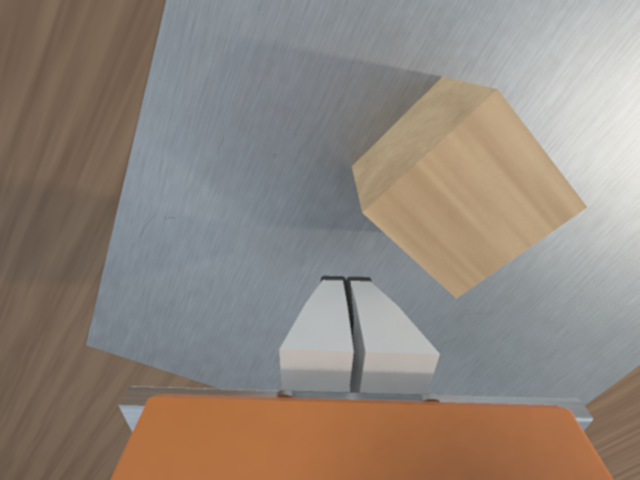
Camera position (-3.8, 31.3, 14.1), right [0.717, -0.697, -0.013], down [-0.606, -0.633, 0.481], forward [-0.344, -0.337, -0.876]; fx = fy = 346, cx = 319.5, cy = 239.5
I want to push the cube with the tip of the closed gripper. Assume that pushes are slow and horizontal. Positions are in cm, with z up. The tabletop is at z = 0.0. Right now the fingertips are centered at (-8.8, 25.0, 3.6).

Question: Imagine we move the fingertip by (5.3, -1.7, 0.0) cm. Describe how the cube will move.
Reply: It slides, and turns counterclockwise by about 45° (seen from above).

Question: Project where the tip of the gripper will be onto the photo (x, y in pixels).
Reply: (492, 233)

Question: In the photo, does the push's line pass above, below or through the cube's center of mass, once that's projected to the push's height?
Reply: Below it
